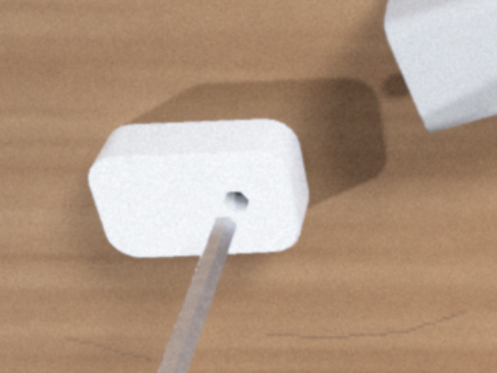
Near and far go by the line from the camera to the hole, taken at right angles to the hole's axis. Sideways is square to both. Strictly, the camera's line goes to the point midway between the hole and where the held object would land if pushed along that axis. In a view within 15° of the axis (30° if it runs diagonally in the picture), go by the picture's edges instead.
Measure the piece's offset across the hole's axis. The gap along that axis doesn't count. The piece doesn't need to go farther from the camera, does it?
Yes, it does.
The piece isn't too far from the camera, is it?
No, it isn't.
